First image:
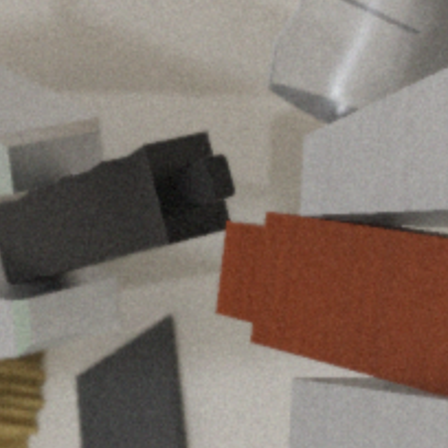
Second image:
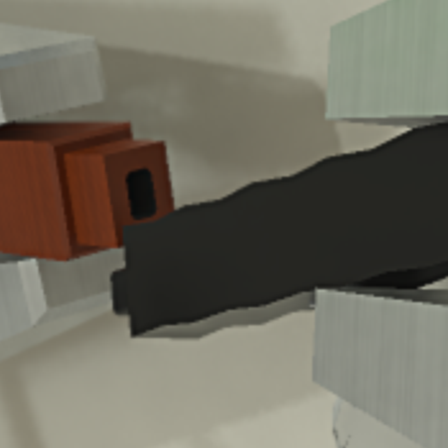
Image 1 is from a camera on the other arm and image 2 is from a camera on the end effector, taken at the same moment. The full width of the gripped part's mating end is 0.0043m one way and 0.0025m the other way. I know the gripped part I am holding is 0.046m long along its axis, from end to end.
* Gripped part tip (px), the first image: (221, 176)
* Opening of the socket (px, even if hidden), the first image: (250, 269)
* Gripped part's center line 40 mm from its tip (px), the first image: (42, 235)
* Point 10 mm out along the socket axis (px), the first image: (189, 256)
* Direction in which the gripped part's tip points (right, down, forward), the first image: [0.48, -0.11, -0.87]
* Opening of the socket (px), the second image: (141, 194)
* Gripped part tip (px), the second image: (122, 293)
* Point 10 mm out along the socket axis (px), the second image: (205, 198)
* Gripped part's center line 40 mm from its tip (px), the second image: (443, 204)
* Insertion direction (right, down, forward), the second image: [-0.54, -0.04, 0.84]
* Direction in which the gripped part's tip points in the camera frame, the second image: [-0.56, 0.22, 0.80]
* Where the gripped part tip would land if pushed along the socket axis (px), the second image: (117, 293)
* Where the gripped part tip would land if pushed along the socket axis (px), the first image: (225, 177)

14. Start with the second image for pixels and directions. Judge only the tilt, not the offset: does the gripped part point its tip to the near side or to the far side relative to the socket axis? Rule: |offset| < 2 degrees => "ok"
ok

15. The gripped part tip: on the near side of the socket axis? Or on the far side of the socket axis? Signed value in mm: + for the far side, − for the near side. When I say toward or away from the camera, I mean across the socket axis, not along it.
-1

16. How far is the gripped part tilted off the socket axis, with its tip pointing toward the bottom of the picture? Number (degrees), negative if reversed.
+15

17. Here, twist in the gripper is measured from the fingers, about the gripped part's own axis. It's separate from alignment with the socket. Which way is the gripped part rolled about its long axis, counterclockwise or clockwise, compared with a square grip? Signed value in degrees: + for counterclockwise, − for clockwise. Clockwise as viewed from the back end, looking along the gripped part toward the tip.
-1

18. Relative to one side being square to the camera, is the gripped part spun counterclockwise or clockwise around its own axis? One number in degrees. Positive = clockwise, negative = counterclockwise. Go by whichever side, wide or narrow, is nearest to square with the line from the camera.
+14

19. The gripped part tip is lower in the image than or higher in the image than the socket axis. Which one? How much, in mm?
Lower, 9 mm

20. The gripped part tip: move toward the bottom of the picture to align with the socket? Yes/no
No

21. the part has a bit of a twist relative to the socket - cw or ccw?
cw

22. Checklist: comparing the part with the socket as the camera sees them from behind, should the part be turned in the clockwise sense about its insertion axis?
No
